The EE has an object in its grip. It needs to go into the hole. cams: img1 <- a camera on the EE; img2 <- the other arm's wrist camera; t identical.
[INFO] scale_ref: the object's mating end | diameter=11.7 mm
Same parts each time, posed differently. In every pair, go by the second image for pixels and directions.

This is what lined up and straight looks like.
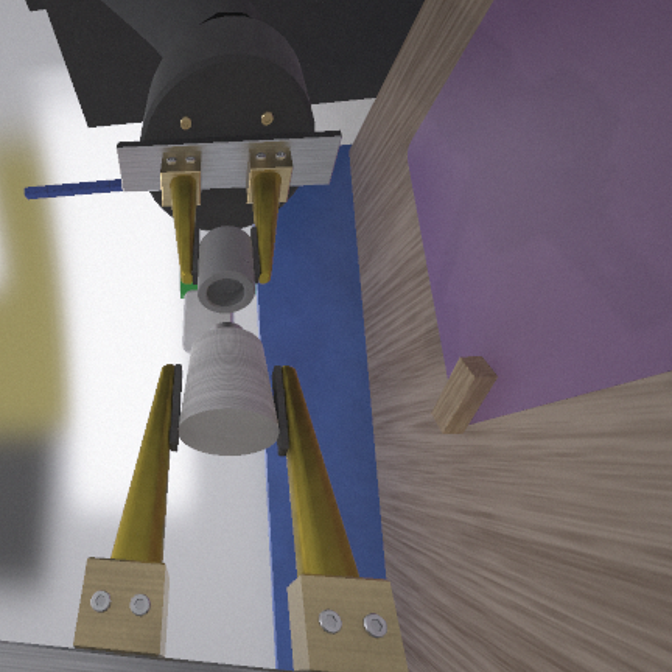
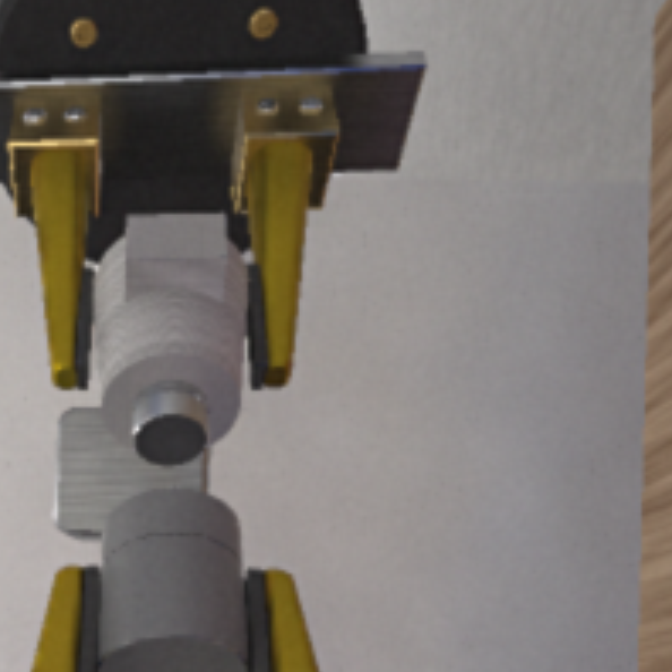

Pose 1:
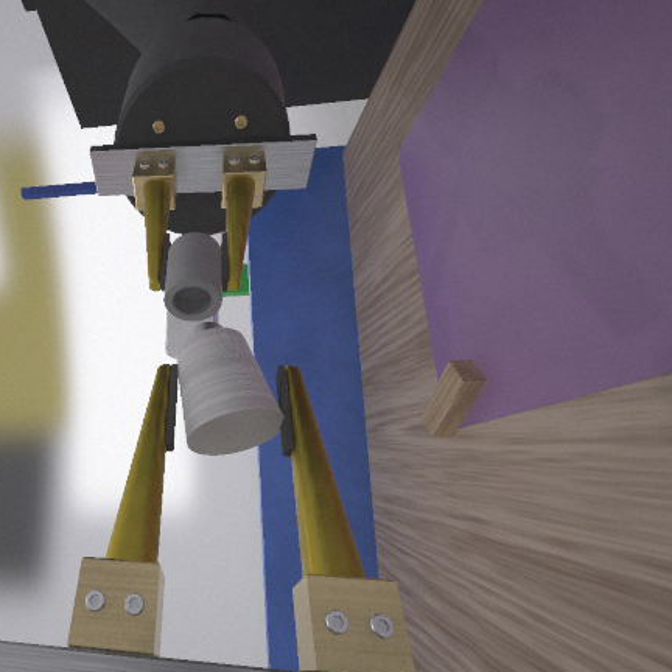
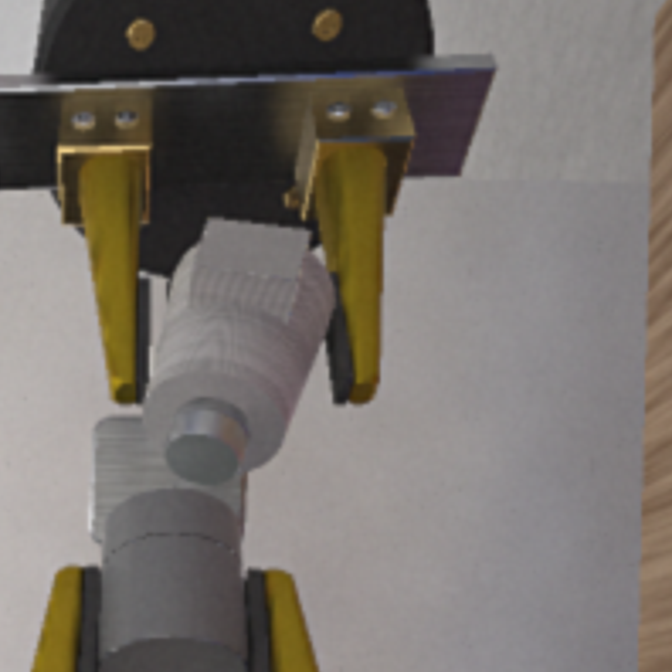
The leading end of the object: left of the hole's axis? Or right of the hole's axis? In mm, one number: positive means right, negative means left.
4.6

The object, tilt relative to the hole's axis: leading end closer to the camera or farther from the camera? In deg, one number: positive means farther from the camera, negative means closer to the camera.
1.3
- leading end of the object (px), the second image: (201, 460)
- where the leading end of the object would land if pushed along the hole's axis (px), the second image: (203, 527)
